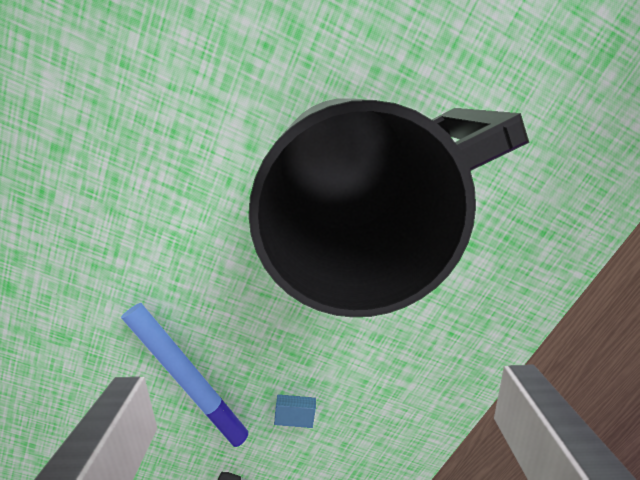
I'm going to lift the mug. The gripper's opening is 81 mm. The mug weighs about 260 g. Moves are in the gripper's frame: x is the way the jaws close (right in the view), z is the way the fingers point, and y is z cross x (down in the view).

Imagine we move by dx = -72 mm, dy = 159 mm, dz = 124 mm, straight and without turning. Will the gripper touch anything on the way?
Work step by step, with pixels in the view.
Path of the gripper's tip: [324, 397] to [223, 441]
Height above the table: 167 mm to 42 mm
Nothing is in the way.
Answer: No.

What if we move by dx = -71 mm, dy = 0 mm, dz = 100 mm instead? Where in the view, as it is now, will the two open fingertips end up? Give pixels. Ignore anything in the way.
[91, 248] and [258, 243]

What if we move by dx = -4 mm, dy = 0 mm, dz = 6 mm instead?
[146, 385] and [472, 375]

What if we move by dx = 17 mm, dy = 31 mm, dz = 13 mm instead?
[247, 447] and [520, 439]

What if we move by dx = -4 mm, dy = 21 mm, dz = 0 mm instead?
[150, 465] and [469, 456]

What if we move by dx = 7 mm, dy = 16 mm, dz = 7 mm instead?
[198, 428] and [502, 419]
